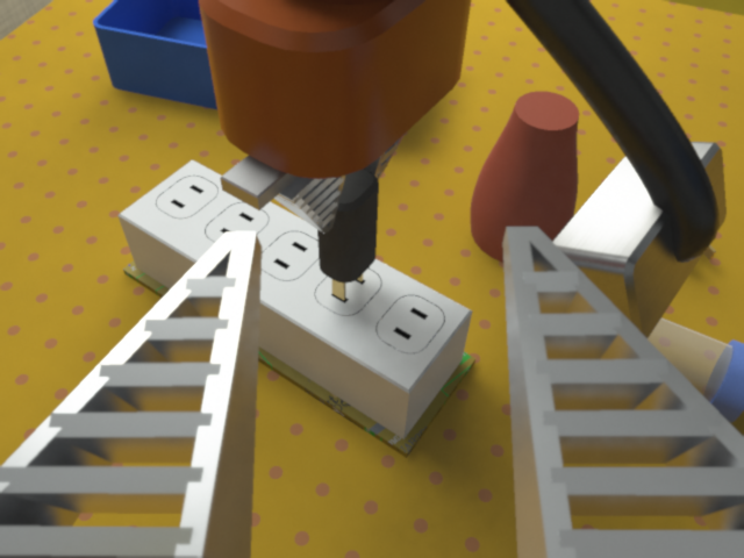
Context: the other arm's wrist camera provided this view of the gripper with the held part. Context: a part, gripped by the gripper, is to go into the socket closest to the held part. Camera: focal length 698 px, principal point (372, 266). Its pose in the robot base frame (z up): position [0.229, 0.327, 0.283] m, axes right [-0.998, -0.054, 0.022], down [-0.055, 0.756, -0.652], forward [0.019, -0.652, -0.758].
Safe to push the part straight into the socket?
Yes. It's lined up and straight, so slide it straight in.

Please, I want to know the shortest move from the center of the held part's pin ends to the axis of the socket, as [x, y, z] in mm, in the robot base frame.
[-0.3, -0.3, 0.0]

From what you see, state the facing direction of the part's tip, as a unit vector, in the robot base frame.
[0.00, -0.01, -1.00]

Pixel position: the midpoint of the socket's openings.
(348, 287)

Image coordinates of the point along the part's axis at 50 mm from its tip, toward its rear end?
(347, 204)

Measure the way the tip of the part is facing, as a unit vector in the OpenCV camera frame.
[-0.02, 0.65, 0.76]

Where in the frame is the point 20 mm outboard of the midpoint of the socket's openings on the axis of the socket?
(348, 257)

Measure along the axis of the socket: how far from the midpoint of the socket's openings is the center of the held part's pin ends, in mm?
1 mm

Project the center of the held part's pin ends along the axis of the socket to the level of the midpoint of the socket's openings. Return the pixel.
(347, 288)

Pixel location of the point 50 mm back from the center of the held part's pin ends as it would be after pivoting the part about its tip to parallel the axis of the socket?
(347, 203)
